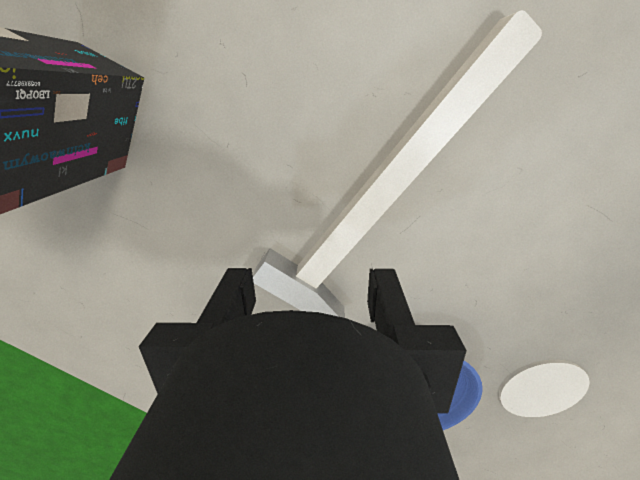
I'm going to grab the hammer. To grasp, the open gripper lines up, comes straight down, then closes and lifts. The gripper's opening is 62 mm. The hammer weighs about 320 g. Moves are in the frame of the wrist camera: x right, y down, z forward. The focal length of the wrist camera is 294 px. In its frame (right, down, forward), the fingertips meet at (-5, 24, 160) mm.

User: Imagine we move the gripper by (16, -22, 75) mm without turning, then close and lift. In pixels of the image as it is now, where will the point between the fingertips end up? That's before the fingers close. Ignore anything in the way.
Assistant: (333, 242)

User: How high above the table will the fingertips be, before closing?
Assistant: 6 mm

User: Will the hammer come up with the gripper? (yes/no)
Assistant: yes

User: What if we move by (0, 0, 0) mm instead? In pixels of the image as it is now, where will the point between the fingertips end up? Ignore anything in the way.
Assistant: (310, 285)

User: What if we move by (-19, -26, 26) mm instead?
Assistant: (282, 237)

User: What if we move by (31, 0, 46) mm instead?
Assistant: (357, 274)

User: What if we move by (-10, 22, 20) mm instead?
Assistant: (294, 315)

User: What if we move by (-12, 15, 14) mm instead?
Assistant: (290, 306)

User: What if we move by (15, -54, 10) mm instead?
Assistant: (337, 187)

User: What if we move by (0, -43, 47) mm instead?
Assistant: (312, 213)

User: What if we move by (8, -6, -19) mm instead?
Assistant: (326, 278)
